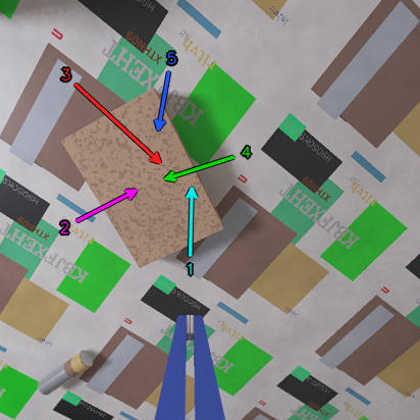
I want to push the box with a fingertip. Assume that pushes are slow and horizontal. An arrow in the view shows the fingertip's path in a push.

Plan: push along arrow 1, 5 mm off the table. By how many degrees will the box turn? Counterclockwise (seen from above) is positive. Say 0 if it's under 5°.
23
